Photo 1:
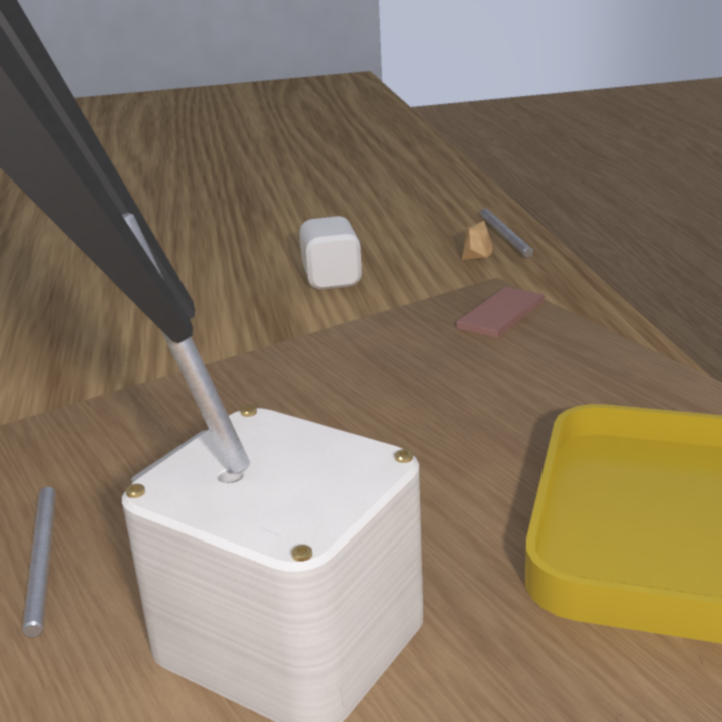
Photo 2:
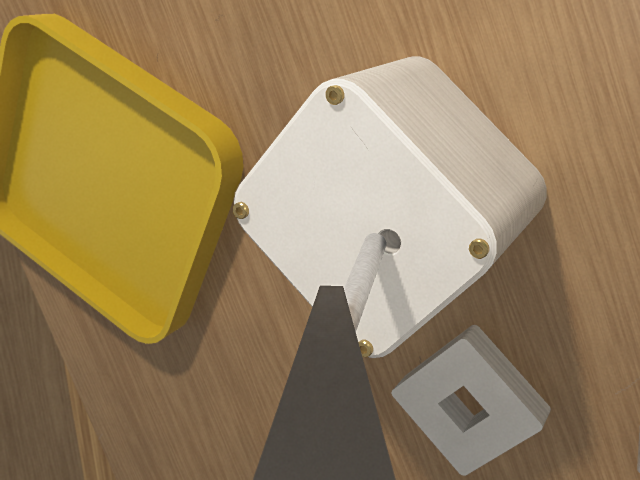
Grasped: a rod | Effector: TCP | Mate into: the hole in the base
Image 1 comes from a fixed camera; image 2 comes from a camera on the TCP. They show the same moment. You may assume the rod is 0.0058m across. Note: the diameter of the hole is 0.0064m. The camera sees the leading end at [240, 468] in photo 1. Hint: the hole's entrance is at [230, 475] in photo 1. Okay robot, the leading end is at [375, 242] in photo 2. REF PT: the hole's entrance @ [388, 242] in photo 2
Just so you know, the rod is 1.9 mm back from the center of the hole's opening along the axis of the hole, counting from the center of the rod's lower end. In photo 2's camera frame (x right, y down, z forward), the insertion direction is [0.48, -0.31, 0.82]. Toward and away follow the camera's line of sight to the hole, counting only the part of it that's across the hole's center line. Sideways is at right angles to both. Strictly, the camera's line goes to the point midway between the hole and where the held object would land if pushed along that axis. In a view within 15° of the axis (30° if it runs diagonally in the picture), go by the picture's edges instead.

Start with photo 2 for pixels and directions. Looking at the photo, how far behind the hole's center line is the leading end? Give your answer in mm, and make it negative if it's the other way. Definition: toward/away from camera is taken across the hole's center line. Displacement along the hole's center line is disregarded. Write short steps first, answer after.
Photo 2: leading end at [375, 242], hole at [388, 242]
Photo 1: leading end at [240, 468], hole at [230, 475]
Let g be the gap along the axis, d the offset away from photo 2's camera, and s the offset downward in photo 2
s ≈ -1.9 mm
In photo 2 it looks 2.7 mm out along the axis: 0.51 g + 0.86 d + 0.01 s = 2.7
In photo 1 it looks 1.5 mm out along the axis: 0.84 g + 0.35 d + 0.41 s = 1.5
Solving: g = 1.9 mm, d = 2.1 mm
=> 2.1
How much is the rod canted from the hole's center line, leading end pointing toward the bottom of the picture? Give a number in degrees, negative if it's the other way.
-13
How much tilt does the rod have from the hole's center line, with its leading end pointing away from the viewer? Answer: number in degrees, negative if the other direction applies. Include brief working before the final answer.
Leading end at [375, 242]
30 mm back along its center line: [354, 297]
If it were straight, that would be at [318, 285]
The difference has a component of 18.5 px toward the viewer
At about 3.68 px/mm, that's 18.5 / 3.68 = 5.0 mm
Its back end leans asin(5.0 / 30) = 10° that way, so its leading end points away from the viewer
=> 10
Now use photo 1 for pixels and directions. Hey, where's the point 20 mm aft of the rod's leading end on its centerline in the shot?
[209, 403]
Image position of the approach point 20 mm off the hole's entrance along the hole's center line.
[221, 407]
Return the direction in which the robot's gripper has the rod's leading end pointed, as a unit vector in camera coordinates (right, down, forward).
[0.33, 0.85, 0.42]
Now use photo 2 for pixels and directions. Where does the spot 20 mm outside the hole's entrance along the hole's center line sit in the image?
[353, 269]
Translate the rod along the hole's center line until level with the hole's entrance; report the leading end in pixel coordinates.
[378, 240]
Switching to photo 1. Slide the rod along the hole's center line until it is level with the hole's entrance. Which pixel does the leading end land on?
[241, 474]
